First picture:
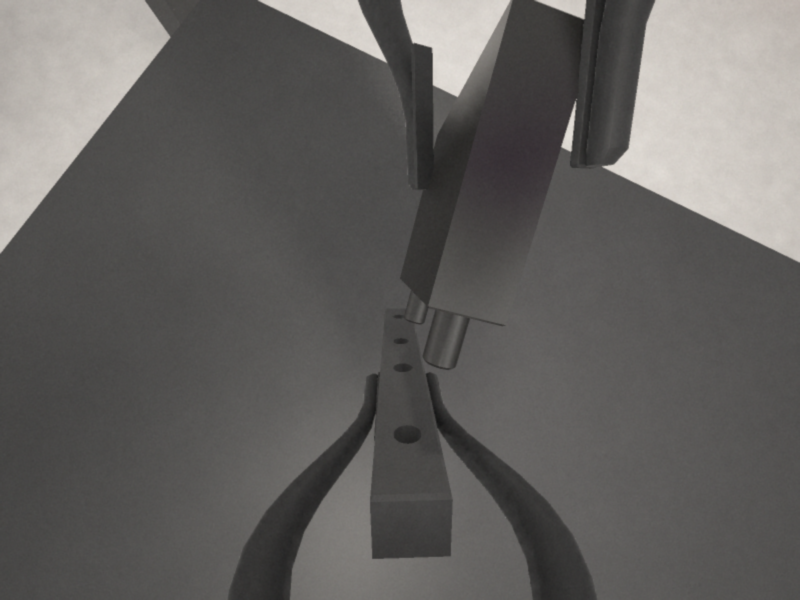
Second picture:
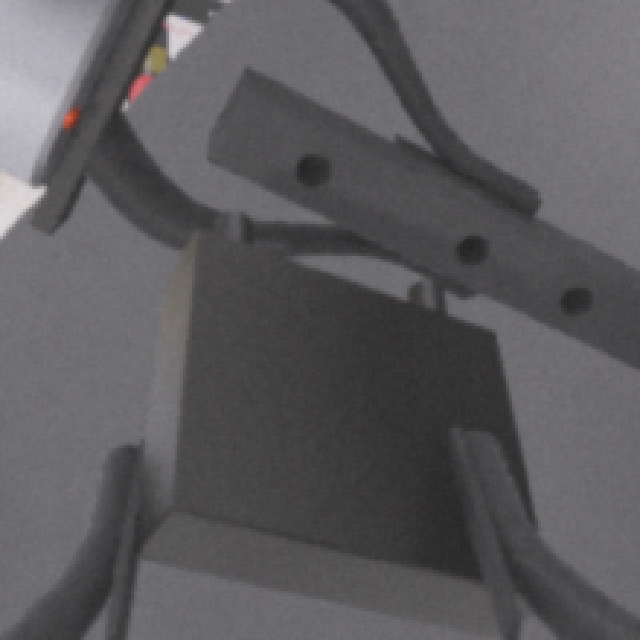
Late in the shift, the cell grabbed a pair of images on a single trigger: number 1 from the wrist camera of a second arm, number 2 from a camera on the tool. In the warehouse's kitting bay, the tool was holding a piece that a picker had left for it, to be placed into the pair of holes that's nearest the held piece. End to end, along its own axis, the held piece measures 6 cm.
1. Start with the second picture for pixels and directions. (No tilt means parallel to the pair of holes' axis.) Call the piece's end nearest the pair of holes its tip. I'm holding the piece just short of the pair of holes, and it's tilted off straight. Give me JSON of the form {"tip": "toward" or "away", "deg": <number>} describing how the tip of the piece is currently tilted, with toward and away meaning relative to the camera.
{"tip": "toward", "deg": 16}

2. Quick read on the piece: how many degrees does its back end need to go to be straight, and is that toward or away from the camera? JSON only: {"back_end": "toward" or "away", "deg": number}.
{"back_end": "toward", "deg": 16}

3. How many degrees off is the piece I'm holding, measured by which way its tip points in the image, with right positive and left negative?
6°

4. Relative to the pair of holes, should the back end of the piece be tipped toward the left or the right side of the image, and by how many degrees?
Toward the right side, 6 degrees

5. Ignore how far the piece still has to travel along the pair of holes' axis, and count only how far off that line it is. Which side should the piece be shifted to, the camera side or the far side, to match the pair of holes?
The far side, 6.9 mm.

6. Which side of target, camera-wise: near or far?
Near.

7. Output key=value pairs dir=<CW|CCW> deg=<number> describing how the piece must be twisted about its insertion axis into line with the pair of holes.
dir=CW deg=3

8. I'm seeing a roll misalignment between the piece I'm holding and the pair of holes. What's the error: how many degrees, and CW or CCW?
3° CCW

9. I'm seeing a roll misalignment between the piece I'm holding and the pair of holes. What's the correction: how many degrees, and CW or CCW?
3° CW

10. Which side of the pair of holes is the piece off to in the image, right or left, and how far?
Left, 13.7 mm

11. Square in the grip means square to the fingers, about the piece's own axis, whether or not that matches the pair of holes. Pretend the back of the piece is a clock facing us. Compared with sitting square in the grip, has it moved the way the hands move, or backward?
It has moved the way the hands move, 27°.

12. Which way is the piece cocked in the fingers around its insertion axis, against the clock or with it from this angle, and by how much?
With the clock, 27°
